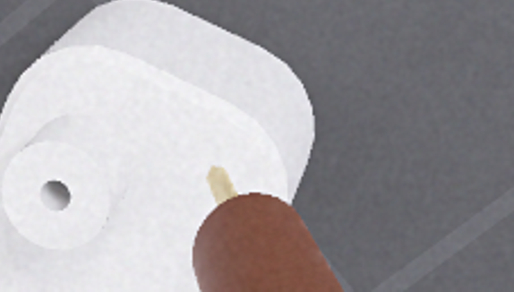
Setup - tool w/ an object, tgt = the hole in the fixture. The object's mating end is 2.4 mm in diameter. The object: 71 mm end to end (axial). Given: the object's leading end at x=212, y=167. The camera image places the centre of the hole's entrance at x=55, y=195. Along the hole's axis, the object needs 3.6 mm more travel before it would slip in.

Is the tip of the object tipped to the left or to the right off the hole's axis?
Left
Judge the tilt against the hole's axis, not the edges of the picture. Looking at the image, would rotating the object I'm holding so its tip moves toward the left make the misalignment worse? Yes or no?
Yes
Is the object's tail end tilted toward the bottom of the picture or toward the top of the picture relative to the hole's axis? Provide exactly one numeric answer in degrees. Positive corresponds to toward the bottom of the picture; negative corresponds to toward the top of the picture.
-5
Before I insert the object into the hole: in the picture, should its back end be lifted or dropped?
Dropped
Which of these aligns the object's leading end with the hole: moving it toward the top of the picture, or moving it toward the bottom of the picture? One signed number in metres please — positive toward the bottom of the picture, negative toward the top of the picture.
0.006
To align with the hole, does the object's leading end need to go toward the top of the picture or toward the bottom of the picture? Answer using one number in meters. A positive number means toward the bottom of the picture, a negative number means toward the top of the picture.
0.006
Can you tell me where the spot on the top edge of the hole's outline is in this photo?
x=55, y=180
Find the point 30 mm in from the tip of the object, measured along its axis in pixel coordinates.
x=260, y=273
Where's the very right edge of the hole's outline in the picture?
x=70, y=196
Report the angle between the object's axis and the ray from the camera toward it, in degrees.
19 degrees
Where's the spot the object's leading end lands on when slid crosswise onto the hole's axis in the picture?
x=44, y=209
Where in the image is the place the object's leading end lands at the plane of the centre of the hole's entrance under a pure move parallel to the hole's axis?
x=220, y=154
